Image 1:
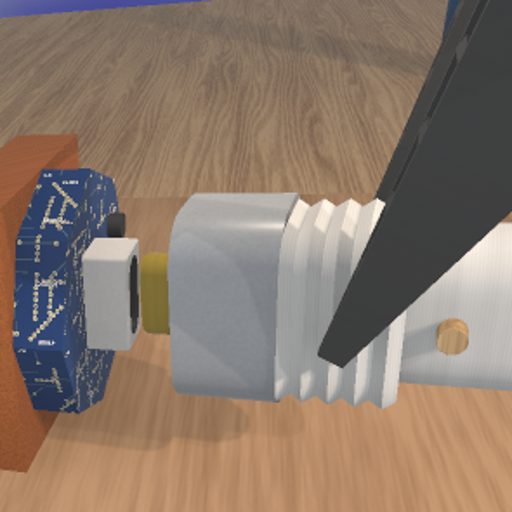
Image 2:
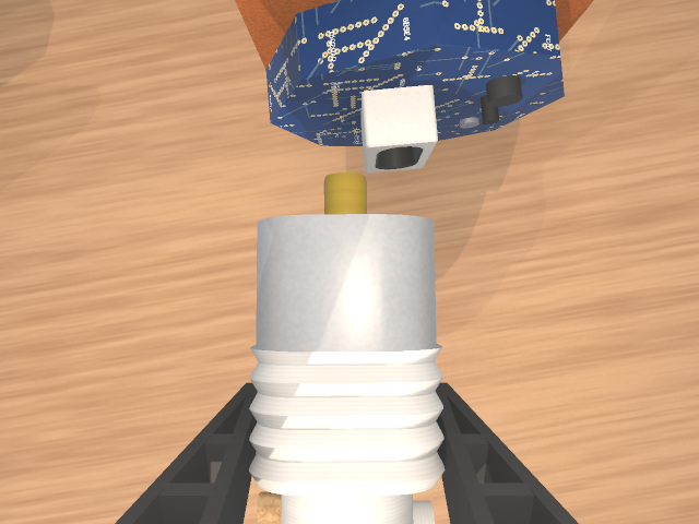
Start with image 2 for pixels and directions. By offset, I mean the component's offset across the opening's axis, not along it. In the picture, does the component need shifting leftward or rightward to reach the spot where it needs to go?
It needs shifting rightward.
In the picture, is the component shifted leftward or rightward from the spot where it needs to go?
It's shifted leftward.
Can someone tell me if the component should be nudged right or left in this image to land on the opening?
It should be nudged right.
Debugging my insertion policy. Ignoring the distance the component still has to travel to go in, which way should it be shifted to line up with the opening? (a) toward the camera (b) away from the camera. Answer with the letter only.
b
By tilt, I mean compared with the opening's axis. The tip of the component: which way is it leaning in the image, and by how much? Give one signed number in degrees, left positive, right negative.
-4°
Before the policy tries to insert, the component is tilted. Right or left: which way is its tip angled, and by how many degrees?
Right, 4 degrees
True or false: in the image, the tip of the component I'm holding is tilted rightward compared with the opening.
True
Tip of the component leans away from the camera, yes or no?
Yes
